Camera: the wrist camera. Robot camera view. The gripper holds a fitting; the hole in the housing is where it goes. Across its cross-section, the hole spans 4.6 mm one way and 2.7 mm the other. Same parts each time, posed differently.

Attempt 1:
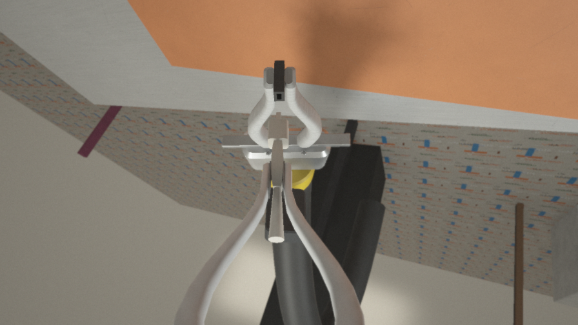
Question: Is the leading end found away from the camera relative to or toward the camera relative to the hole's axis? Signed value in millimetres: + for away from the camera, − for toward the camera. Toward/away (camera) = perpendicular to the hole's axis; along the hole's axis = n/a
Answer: 0
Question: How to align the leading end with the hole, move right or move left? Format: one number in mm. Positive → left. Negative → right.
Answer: 0
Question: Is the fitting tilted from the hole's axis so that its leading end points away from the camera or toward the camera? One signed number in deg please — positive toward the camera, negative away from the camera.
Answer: 0

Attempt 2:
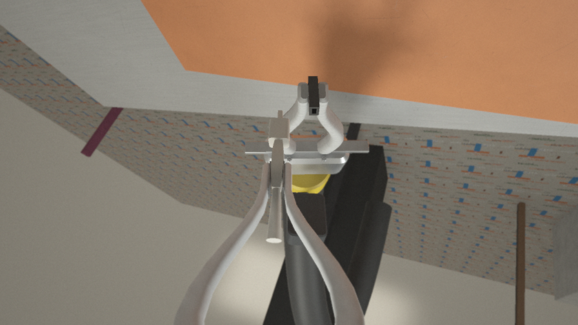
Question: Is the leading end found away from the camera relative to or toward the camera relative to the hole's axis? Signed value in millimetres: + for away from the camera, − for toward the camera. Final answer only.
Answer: -14
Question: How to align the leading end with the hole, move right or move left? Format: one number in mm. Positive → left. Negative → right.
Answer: -19
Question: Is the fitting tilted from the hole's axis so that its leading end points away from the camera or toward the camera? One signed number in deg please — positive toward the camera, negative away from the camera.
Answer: 3

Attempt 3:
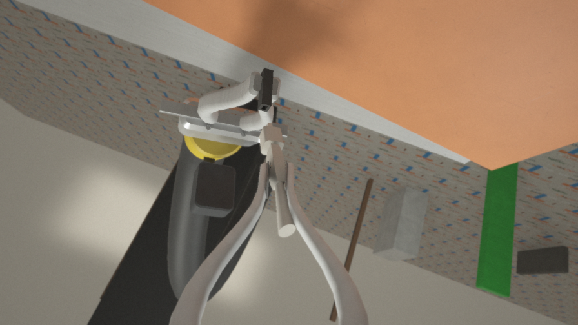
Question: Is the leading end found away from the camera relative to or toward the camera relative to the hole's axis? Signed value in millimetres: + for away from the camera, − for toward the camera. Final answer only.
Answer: -3
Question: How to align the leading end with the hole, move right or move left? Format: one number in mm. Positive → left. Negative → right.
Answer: 3
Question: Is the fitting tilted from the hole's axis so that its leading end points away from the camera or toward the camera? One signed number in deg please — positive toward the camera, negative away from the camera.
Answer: -25
